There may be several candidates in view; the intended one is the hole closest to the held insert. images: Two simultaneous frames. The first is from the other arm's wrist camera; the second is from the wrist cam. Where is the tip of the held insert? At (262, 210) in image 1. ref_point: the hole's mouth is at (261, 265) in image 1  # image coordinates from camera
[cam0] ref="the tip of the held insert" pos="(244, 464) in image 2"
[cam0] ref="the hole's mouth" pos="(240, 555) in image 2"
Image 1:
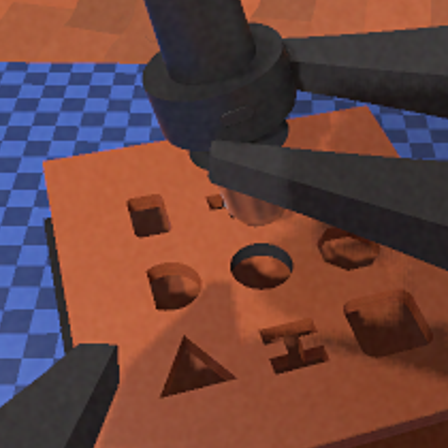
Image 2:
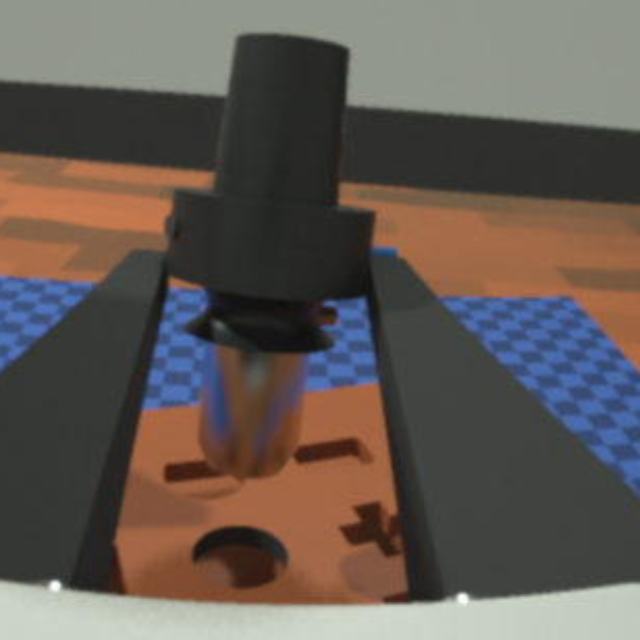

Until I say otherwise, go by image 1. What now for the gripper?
Swing the held insert's top 15° right and 4° towards the camera, pivoting on its leading end. Then slide it straight in.
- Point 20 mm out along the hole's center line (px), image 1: (262, 218)
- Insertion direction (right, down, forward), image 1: [-0.04, 0.70, 0.71]
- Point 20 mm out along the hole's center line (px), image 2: (244, 479)
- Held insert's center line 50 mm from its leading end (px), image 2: (275, 193)
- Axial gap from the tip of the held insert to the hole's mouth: 24 mm
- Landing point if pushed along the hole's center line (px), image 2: (239, 555)
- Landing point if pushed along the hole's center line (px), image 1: (261, 266)
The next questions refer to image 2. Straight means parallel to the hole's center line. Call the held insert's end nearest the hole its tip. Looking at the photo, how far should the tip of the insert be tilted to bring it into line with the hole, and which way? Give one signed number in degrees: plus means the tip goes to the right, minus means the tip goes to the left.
3°
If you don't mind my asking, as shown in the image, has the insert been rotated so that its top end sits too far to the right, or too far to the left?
Its top end sits 3° too far to the right.
